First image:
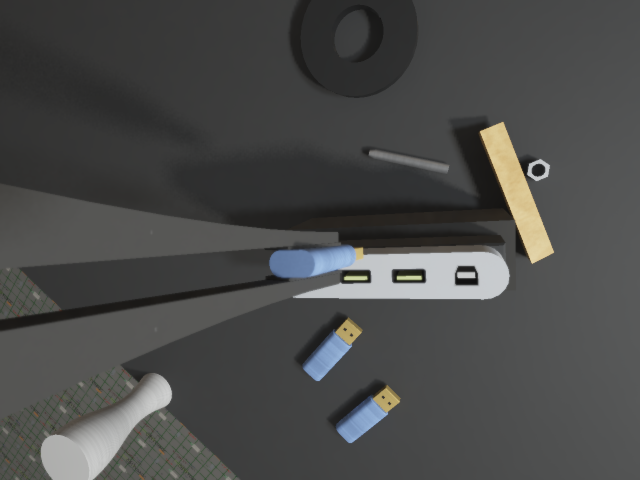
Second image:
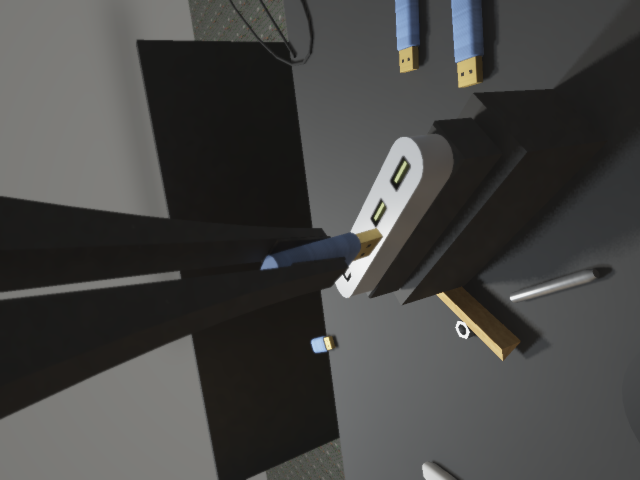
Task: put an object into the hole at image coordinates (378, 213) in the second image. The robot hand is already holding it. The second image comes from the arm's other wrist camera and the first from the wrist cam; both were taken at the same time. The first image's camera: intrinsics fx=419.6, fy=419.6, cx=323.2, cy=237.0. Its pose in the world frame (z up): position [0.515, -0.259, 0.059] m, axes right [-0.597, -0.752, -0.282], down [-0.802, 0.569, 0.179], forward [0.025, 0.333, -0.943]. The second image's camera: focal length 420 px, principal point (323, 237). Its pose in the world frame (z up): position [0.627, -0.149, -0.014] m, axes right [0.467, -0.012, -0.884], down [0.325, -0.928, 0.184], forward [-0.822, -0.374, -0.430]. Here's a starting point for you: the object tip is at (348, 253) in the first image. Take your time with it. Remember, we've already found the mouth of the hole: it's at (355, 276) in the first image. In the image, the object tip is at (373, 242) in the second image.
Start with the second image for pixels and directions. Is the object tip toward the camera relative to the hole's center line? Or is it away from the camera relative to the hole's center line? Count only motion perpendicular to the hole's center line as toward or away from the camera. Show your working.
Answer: The second image: tip at (373, 242), hole at (378, 213)
The first image: tip at (348, 253), hole at (355, 276)
Let g be the gap along the axis, d the offset away from the second image's camera, and s the offset downward in the second image
s ≈ 10.2 mm
In the second image it looks 3.8 mm out along the axis: 0.84 g + 0.55 d - 0.02 s = 3.8
In the first image it looks -7.6 mm across the axis (right is positive): 0.99 d - 0.15 s = -7.6
Solving: g = 8.8 mm, d = -6.1 mm
Answer: toward
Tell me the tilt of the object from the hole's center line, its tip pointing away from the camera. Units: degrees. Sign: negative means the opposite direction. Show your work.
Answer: If it were straight, the object would be seen about 58° from end-on
It's seen about 47° from end-on
Its rear end leans 58 - 47 = 11° toward the camera, so its tip points away from the camera
Answer: 11
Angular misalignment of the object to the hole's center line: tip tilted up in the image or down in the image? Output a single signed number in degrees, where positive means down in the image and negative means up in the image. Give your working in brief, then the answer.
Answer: Tip at (373, 242)
20 mm back along its center line: (332, 255)
If it were straight, that would be at (325, 252)
The difference has a component of 3.1 px down in the image
At about 2.88 px/mm, that's 3.1 / 2.88 = 1.1 mm
Its rear end leans asin(1.1 / 20) = 3° that way, so its tip points up in the image
Answer: -3
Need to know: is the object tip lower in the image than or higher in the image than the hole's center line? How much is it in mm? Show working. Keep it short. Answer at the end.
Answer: Tip at (373, 242), hole at (378, 213)
Gap along the axis ≈ 8.8 mm
Pushed straight in, it lands at (392, 237)
Its miss has a component of 26.4 px down in the image
Scale that way ≈ 2.58 px/mm
Offset = 26.4 / 2.58 = 10.2 mm
Answer: lower, 10.2 mm
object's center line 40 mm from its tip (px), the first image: (300, 262)
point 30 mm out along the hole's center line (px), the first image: (336, 299)
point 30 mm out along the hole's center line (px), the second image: (310, 226)
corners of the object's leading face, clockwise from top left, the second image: (377, 227), (384, 236), (369, 256), (363, 247)
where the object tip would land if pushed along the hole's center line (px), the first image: (353, 248)
